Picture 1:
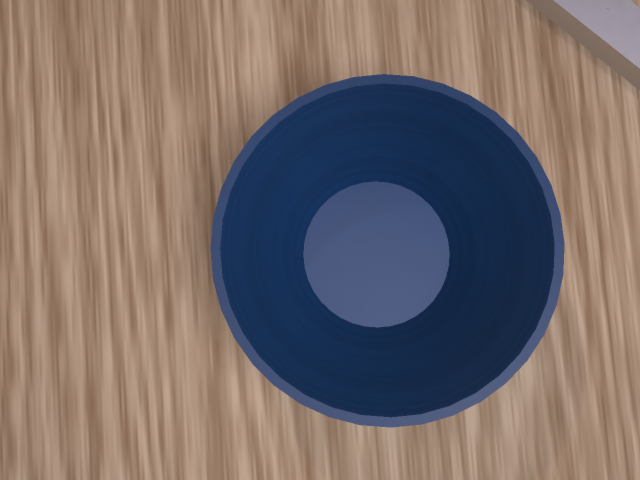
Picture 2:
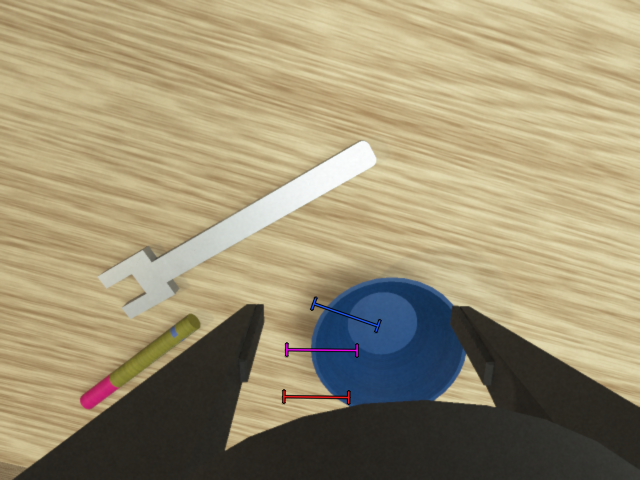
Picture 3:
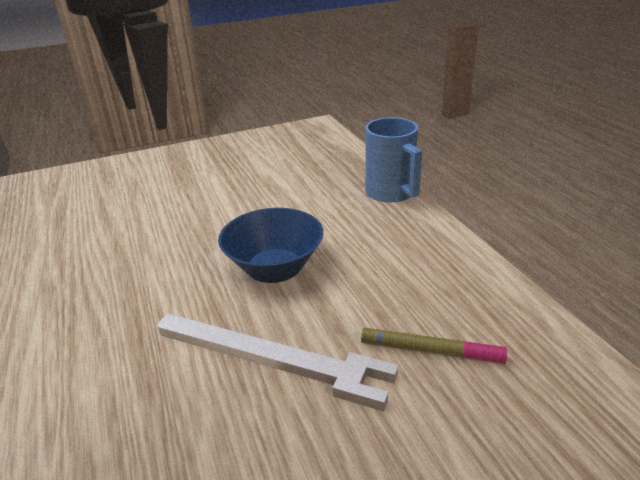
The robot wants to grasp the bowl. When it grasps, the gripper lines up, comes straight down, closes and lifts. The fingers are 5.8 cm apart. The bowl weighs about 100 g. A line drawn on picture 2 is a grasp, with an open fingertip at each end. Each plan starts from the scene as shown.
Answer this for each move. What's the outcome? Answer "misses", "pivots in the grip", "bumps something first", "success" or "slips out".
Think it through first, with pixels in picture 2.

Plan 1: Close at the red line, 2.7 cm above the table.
Open fingertips: (283, 396) and (348, 397)
Way in: a finger hits the bowl at (356, 408).
Answer: bumps something first

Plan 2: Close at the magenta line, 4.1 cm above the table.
Open fingertips: (286, 349) and (357, 350)
Way in: clear.
The fingers overlap it by 0.5 cm from their tips.
Width at the pads: 0.7 cm
Once gripped, the pads press on it about 20° from head-on.
Weight: about 100 g
Center of mass: (384, 333), 6.0 cm horizontally from the middle of where it's gripped
That's more twist than the pads can resist.
Answer: pivots in the grip
